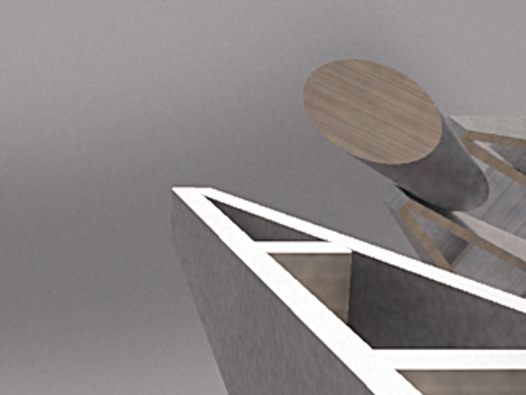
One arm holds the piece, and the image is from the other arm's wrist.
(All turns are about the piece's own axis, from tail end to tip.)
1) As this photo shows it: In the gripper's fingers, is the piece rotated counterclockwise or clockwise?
counterclockwise

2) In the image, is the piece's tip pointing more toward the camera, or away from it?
toward

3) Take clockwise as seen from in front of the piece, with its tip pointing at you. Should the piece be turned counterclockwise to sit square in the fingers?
no
